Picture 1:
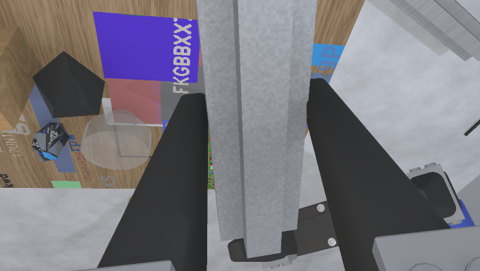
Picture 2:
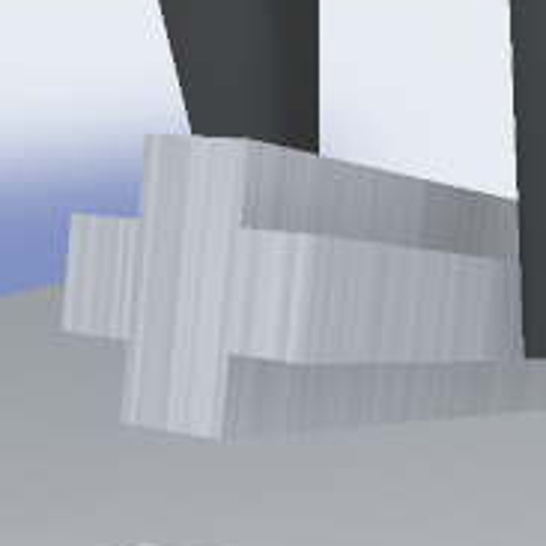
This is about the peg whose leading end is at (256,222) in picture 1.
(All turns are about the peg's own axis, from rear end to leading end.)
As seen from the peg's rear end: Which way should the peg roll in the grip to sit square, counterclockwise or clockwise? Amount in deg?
Clockwise, 7 degrees
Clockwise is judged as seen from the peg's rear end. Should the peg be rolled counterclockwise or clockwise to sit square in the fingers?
Clockwise
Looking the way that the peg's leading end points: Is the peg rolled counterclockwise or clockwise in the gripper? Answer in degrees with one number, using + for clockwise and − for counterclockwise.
-7
